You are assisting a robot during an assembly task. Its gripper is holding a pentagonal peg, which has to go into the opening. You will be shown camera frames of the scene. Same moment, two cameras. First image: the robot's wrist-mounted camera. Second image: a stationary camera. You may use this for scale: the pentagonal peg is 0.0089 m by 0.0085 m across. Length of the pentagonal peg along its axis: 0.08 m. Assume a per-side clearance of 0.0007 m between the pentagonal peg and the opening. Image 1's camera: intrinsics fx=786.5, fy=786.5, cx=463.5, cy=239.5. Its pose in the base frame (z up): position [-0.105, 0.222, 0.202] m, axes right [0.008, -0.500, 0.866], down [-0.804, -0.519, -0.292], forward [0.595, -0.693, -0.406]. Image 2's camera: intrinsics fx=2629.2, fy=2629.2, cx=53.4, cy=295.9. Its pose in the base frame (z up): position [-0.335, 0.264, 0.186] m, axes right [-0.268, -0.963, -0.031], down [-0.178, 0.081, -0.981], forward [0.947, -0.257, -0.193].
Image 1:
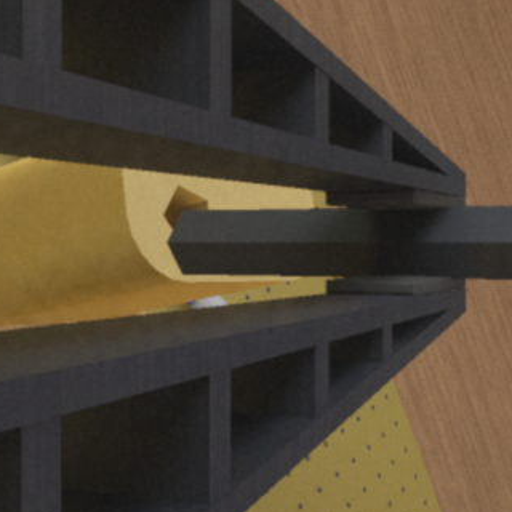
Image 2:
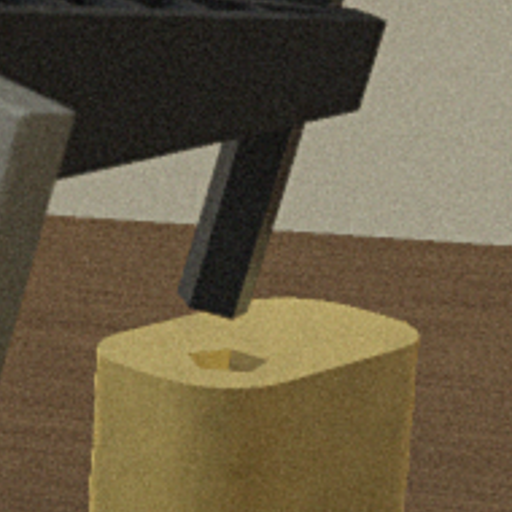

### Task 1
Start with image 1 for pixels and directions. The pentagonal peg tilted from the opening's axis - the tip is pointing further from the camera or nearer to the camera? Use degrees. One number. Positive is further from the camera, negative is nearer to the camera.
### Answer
-5
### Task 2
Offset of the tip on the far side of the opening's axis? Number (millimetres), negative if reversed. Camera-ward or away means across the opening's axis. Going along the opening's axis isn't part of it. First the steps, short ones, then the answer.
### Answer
Image 1: tip at (189, 242), opening at (189, 217)
Image 2: tip at (211, 305), opening at (227, 360)
Let g be the gap along the axis, d the offset away from image 1's camera, and s the offset downward in image 1
s ≈ 3.6 mm
In image 1 it looks -1.1 mm out along the axis: 0.73 g + 0.68 d - 0.01 s = -1.1
In image 2 it looks 6.5 mm out along the axis: 0.96 g + 0.26 d - 0.12 s = 6.5
Solving: g = 10.8 mm, d = -13.1 mm
So: -13.1
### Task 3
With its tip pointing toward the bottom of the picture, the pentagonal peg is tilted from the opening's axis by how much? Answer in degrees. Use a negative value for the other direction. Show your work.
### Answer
Tip at (189, 242)
30 mm back along its center line: (385, 242)
If it were straight, that would be at (368, 197)
The difference has a component of 49.4 px toward the bottom of the picture
At about 7.96 px/mm, that's 49.4 / 7.96 = 6.2 mm
Its rear end leans asin(6.2 / 30) = 12° that way, so its tip points toward the top of the picture
So: -12
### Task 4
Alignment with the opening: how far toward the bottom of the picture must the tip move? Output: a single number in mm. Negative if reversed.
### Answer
-3.6
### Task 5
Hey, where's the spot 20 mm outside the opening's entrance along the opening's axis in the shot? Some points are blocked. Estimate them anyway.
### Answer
(288, 190)
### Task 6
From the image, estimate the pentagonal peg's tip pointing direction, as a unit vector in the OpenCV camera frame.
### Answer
[-0.95, 0.00, 0.32]
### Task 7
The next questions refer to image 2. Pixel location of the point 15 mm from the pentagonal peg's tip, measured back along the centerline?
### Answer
(247, 189)
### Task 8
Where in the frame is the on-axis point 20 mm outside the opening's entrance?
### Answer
(237, 207)
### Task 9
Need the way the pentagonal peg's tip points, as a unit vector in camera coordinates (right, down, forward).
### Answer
[-0.26, 0.92, 0.29]
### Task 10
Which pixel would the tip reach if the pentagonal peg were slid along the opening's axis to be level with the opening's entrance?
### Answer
(206, 390)
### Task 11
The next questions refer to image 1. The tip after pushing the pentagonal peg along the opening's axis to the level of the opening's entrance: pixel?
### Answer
(134, 256)
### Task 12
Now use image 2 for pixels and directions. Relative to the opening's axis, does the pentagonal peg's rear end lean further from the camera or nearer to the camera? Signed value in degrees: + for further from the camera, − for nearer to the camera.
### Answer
-1
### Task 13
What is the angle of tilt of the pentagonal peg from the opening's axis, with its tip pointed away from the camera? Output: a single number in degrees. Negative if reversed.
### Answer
1
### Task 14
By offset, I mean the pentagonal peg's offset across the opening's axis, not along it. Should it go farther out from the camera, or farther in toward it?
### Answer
Farther out from the camera, 13.2 mm.
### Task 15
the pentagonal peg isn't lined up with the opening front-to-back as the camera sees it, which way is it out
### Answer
forward, toward the camera
